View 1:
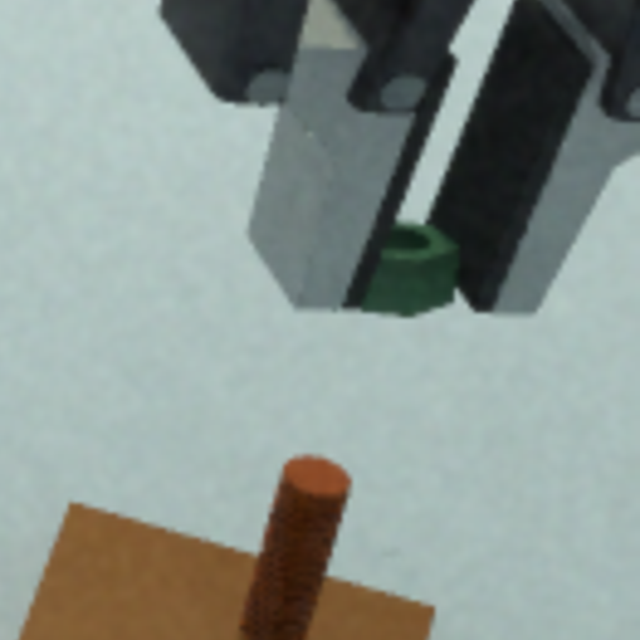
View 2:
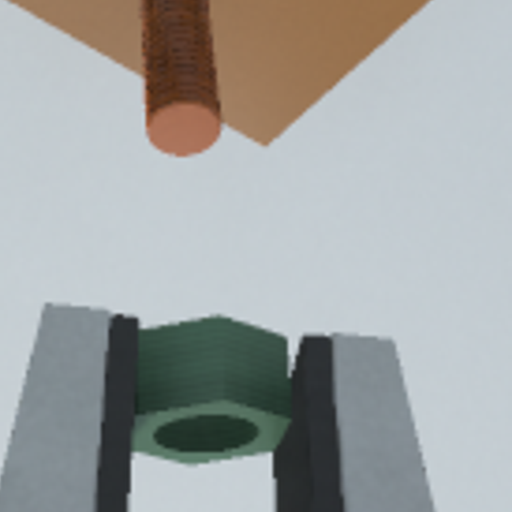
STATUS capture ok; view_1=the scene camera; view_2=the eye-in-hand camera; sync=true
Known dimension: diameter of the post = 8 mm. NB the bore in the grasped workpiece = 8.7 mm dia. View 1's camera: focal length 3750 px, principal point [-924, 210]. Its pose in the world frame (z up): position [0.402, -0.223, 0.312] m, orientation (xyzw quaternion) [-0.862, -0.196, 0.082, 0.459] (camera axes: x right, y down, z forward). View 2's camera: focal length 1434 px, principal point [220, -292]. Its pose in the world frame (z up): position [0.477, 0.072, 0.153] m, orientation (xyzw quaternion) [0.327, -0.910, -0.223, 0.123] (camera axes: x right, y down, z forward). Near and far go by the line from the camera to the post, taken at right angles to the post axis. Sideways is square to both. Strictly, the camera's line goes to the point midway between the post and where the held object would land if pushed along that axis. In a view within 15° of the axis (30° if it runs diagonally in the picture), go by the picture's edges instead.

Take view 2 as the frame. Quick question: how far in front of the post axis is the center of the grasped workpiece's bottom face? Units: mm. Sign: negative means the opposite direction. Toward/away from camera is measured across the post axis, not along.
2.3
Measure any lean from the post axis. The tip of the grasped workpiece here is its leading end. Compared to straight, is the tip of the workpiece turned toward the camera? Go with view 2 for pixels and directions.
Yes
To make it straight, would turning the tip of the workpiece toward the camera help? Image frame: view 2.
No
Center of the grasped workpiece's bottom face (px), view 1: [383, 295]
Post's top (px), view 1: [317, 474]
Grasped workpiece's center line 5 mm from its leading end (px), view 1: [388, 253]
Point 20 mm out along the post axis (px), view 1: [357, 336]
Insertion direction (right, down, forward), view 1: [-0.04, 0.82, 0.56]
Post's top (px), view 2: [184, 130]
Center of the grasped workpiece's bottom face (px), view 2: [203, 349]
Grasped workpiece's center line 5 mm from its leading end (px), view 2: [205, 411]
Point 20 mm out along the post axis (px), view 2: [196, 295]
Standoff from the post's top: 27.2 mm
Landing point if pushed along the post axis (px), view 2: [185, 113]
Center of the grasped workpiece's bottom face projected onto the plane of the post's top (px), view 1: [327, 487]
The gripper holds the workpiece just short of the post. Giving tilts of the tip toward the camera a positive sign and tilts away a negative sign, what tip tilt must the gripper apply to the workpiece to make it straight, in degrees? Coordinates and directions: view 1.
-13°
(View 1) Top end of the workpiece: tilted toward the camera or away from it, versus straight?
Away
